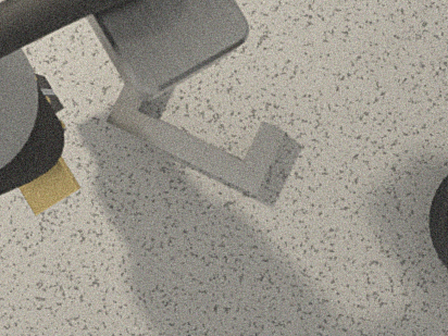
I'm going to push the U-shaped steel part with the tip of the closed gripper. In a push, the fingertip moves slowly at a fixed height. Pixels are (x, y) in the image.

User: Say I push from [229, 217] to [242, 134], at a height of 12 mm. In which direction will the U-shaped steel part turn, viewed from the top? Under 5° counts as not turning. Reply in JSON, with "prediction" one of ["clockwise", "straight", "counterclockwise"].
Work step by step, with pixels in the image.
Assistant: In the image, it goes mostly up.
The center of mass is at [192, 135].
The push's line passes right of the center of mass.
Pushing up, right of the center of mass, turns it counterclockwise.
Answer: {"prediction": "counterclockwise"}
